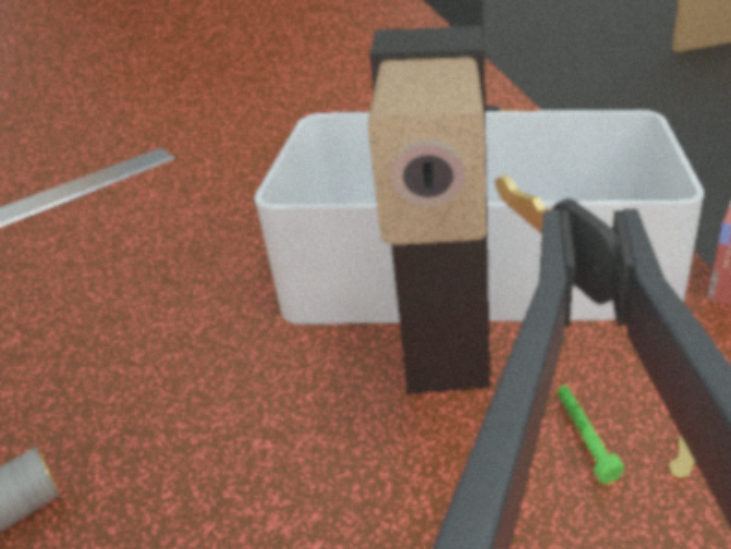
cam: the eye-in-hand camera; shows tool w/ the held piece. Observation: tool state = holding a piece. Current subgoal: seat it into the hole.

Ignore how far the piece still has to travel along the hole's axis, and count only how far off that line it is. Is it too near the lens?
Yes
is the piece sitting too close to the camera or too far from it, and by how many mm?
too close to the camera, 2 mm
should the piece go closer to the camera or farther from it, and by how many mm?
farther from the camera, 2 mm
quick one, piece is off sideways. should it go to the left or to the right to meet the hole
to the left
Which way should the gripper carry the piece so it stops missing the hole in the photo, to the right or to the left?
It should carry it to the left.
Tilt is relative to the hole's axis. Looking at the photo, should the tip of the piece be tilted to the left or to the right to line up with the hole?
To the right.
